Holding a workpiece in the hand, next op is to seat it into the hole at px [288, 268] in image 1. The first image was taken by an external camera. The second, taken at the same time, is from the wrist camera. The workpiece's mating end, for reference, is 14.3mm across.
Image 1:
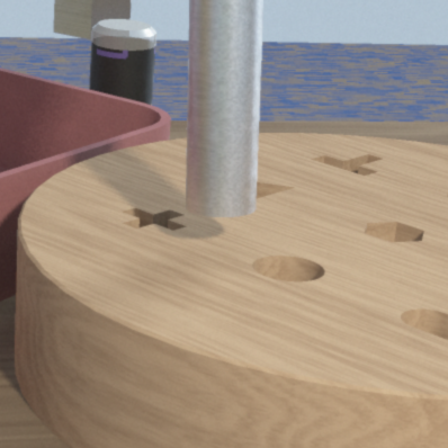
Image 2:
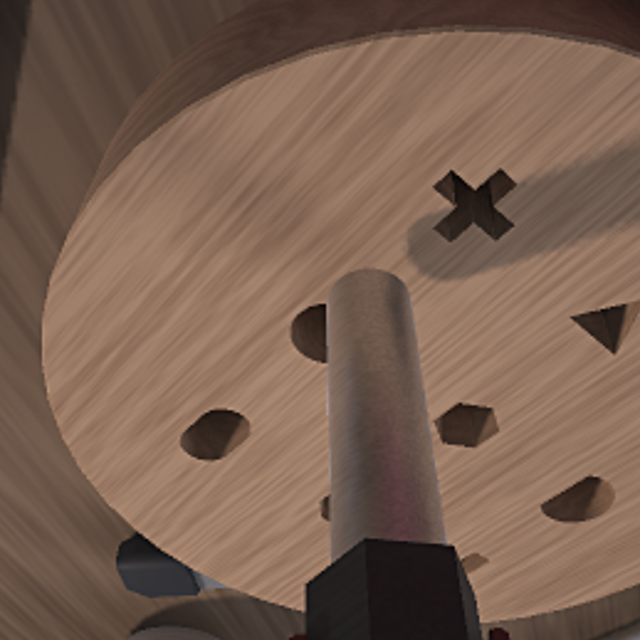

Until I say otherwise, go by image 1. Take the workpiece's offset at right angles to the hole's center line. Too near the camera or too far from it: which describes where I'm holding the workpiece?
Too far from it.
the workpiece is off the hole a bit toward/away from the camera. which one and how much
away, 6.4 mm
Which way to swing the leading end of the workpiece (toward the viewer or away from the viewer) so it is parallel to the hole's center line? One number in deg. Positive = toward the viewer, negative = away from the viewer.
-3
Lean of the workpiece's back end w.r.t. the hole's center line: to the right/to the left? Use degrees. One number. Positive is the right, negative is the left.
-3
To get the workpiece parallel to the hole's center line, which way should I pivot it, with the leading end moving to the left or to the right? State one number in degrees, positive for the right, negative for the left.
-3
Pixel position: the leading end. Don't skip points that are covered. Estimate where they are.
(220, 208)
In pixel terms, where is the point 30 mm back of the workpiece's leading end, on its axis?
(224, 58)
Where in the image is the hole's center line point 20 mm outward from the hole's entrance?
(299, 172)
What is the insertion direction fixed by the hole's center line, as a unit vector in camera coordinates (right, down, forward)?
[-0.07, 0.90, 0.43]
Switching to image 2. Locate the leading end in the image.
(368, 304)
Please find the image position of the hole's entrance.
(329, 334)
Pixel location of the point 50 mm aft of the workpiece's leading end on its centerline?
(388, 538)
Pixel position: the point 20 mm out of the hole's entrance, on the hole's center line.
(324, 410)
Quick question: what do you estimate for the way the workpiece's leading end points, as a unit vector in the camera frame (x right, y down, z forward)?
[-0.09, -0.67, 0.74]
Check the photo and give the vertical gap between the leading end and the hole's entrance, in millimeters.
9.2 mm
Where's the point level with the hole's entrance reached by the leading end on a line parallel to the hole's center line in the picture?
(369, 272)
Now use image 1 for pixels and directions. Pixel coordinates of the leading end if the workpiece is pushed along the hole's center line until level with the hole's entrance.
(216, 250)
